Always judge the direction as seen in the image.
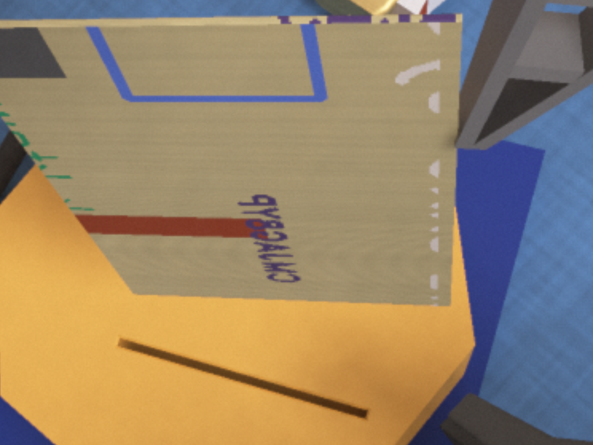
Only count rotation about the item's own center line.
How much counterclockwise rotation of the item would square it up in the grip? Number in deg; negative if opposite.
1

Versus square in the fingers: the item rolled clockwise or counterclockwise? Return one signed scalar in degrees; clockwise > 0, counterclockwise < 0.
1
